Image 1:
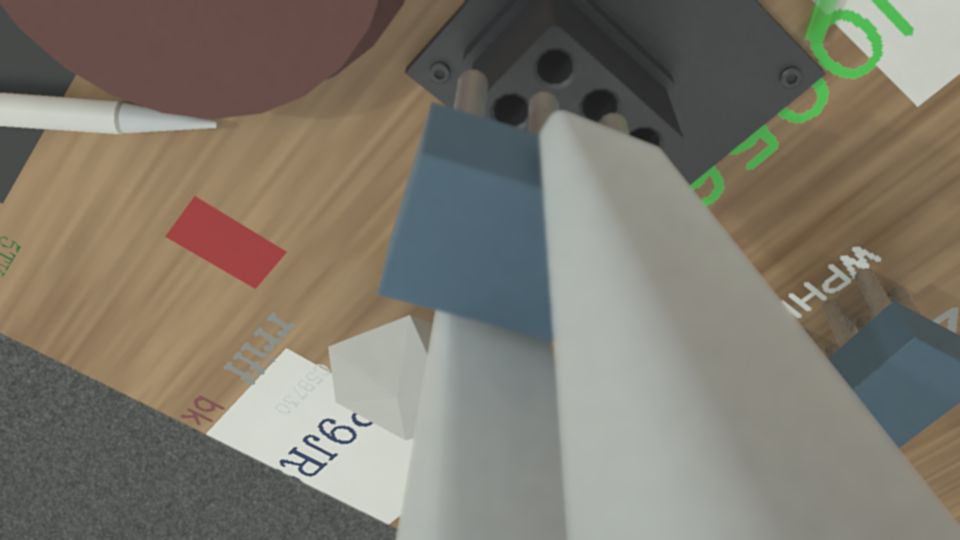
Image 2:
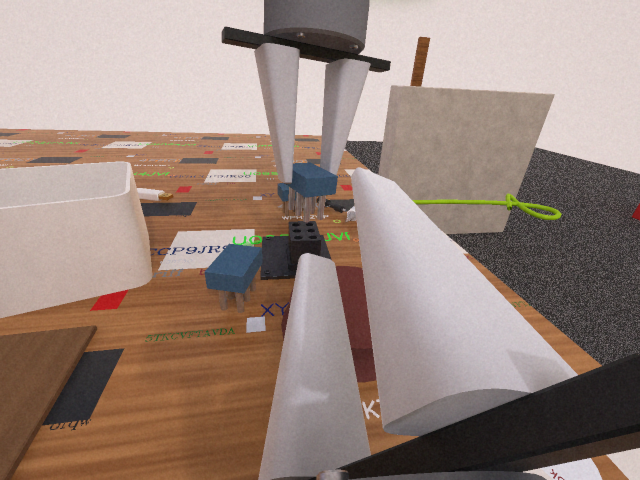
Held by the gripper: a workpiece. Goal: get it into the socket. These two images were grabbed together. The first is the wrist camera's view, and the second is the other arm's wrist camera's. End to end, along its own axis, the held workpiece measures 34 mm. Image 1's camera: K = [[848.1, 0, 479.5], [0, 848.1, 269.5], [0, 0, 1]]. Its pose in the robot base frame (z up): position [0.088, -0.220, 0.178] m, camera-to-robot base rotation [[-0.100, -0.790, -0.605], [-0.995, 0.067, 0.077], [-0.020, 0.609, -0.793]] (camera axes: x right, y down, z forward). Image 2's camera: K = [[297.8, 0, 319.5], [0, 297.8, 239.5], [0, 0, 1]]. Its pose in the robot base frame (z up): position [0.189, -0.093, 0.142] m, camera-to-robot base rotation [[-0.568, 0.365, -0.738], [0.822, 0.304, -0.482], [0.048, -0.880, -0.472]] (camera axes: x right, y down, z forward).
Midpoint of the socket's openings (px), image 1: (577, 129)
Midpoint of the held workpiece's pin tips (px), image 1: (531, 135)
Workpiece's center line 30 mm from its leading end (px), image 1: (529, 247)
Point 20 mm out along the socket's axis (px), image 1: (585, 183)
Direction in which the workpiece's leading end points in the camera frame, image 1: [0.06, -0.64, 0.76]
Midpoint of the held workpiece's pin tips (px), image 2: (305, 213)
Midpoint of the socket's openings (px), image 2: (304, 230)
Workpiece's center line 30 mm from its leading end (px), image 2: (308, 175)
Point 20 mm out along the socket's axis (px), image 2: (304, 208)
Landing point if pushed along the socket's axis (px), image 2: (304, 238)
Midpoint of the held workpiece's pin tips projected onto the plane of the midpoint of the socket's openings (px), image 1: (528, 80)

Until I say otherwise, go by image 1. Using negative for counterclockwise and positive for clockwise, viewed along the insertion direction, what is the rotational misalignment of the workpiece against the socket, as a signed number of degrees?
-24°

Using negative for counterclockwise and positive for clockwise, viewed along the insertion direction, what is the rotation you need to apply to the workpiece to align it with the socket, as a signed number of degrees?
+24°

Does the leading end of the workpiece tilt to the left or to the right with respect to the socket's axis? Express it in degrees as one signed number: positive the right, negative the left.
2

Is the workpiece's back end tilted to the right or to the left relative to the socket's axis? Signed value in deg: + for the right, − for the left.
-2

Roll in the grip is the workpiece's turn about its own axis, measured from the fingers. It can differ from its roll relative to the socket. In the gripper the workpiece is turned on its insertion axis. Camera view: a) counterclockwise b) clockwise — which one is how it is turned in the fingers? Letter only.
a

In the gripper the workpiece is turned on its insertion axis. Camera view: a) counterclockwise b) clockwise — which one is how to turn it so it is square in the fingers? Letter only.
b

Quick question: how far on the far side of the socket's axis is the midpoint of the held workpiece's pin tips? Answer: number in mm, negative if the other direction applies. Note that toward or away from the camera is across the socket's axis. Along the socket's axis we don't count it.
-11.5

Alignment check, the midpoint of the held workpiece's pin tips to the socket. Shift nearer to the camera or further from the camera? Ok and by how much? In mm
Further, 11.5 mm

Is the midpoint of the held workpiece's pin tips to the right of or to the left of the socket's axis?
Left

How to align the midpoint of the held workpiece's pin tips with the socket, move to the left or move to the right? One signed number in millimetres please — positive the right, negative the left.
8.3

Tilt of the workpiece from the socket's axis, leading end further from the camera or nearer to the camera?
Nearer

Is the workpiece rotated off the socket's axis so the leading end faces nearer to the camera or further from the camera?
Nearer
